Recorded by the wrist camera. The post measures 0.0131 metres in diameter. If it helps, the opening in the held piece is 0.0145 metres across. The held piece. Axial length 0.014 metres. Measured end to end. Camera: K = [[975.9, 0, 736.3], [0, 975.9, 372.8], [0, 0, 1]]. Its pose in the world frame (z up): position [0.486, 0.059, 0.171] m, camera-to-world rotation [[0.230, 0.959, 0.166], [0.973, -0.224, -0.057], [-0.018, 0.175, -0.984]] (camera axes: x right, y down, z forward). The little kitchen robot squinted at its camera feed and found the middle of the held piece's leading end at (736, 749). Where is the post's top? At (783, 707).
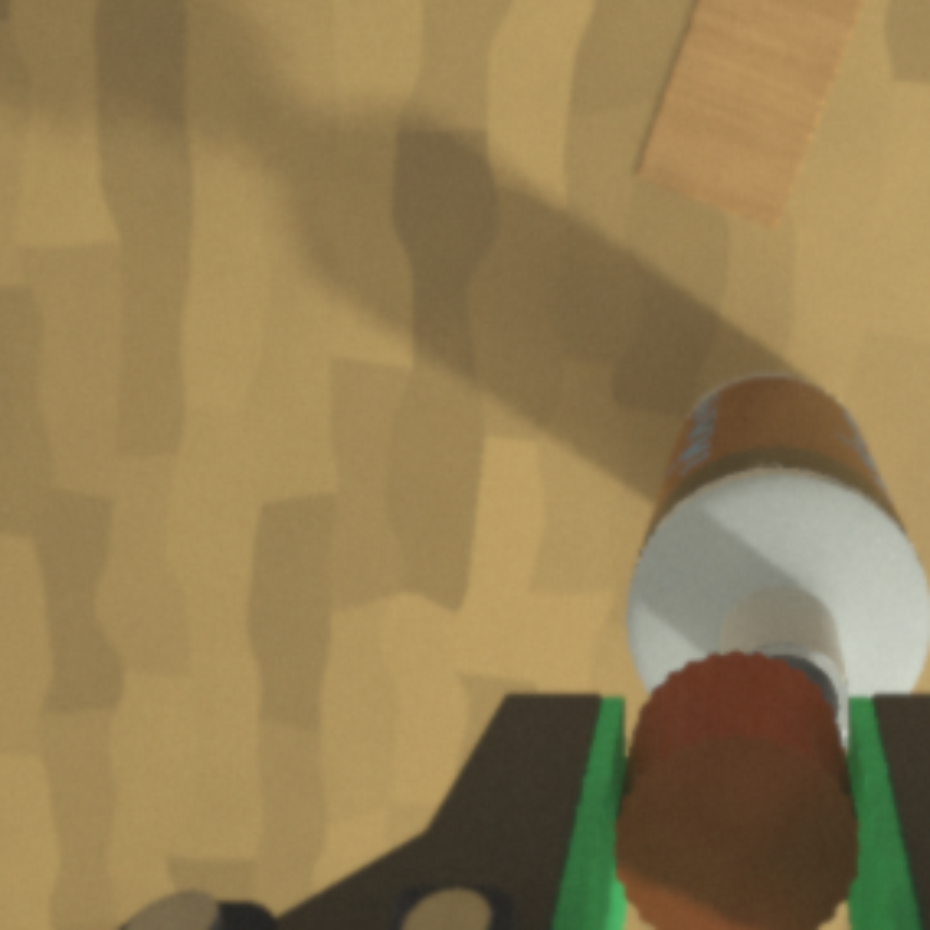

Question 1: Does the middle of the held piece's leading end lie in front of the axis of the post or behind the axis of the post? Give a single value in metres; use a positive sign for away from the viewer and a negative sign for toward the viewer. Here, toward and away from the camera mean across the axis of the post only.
-0.0005
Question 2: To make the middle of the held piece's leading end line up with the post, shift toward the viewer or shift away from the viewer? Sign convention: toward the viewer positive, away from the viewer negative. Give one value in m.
-0.0005
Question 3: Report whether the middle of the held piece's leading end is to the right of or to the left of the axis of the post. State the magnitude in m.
Left, 0.0043 m
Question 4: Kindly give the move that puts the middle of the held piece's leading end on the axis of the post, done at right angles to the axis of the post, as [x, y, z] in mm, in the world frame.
[1.4, 4.1, 0.0]
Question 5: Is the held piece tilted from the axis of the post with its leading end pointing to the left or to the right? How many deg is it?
Left, 1°
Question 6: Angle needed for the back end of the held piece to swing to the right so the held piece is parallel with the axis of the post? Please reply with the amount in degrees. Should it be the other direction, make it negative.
-1
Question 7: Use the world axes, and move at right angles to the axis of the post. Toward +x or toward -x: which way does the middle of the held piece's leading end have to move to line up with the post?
+x
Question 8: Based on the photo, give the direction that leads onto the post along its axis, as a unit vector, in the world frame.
[0.00, 0.00, -1.00]
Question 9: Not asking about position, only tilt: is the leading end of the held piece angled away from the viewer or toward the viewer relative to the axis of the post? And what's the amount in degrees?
0°
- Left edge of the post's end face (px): (714, 707)
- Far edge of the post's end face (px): (783, 769)
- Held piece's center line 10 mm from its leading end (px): (736, 819)
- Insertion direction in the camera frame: [0.02, -0.18, 0.98]
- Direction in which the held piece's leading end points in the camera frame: [0.00, -0.17, 0.99]
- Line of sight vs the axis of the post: 29°
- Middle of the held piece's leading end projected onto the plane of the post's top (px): (738, 702)
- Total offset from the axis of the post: 0.0043 m
